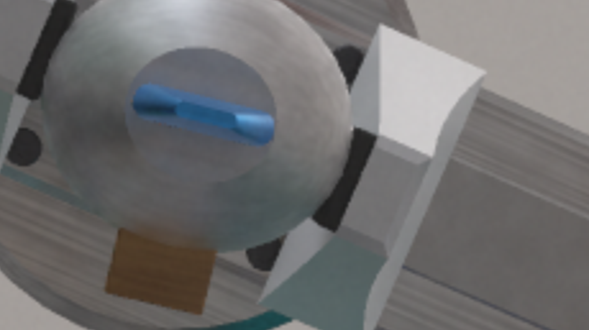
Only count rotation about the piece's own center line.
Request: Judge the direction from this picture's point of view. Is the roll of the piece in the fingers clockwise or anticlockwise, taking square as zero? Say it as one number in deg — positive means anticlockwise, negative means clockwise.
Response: 10
